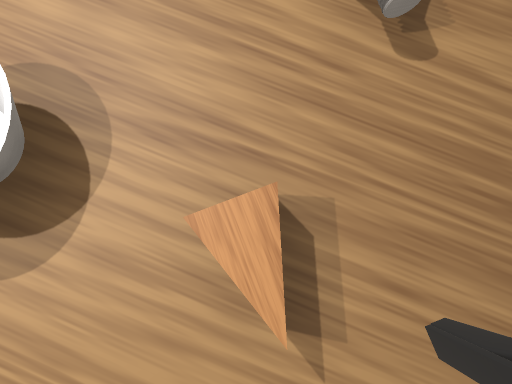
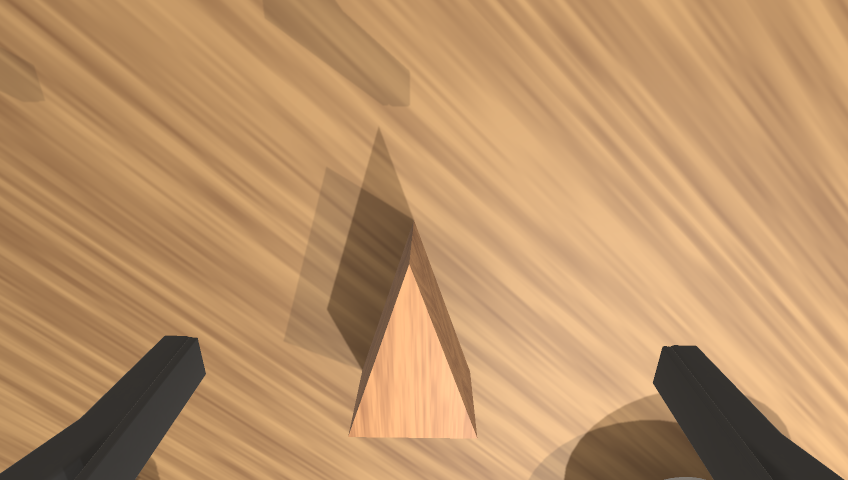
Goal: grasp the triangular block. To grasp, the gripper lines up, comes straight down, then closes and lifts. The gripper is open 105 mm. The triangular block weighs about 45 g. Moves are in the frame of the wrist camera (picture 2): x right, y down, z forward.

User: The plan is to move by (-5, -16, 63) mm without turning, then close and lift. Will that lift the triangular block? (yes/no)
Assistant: yes

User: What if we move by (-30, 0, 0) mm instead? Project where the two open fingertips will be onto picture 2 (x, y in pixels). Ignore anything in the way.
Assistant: (74, 355) and (526, 364)

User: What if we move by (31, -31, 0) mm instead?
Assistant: (334, 222) and (790, 229)

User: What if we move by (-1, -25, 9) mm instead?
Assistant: (217, 247) and (634, 254)
